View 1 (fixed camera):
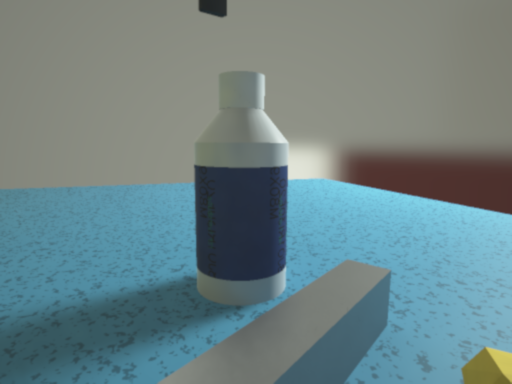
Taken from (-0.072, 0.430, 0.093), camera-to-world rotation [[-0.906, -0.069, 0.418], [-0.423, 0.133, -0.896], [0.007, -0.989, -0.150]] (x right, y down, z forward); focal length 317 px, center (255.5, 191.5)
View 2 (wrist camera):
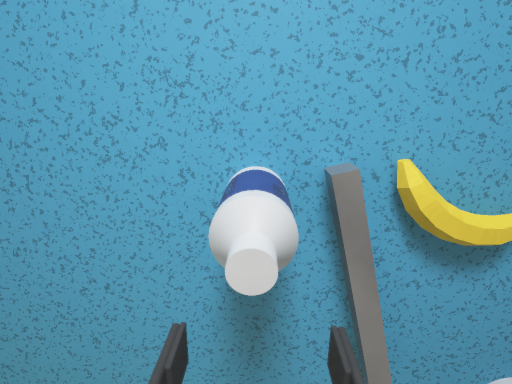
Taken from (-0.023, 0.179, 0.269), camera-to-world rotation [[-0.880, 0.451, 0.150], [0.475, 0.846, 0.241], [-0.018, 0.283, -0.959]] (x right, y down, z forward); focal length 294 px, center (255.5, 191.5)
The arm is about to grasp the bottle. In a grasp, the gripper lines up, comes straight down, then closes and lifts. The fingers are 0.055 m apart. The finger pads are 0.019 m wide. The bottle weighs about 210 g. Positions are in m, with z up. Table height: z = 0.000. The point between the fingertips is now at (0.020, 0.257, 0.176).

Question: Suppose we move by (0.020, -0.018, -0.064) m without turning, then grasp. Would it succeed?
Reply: No

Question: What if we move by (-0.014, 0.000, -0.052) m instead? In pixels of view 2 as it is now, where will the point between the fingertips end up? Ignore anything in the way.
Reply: (280, 260)
